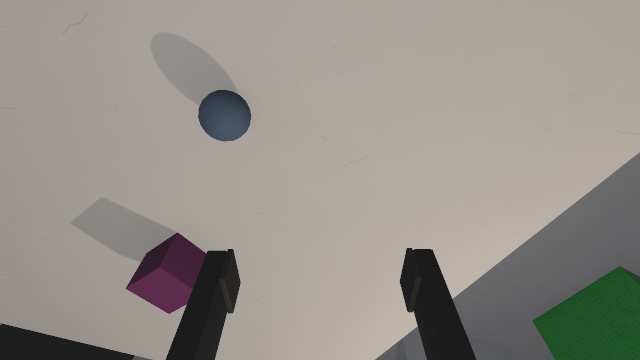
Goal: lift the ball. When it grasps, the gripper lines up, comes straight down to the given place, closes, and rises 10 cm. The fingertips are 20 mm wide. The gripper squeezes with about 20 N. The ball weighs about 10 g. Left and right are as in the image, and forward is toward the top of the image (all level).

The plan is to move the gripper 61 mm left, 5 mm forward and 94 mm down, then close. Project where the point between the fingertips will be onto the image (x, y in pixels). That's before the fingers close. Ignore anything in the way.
(222, 142)

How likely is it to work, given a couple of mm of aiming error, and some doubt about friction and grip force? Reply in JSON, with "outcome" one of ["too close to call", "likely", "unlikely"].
{"outcome": "unlikely"}

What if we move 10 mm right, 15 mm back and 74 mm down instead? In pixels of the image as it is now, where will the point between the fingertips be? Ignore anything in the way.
(336, 186)

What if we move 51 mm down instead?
(319, 189)
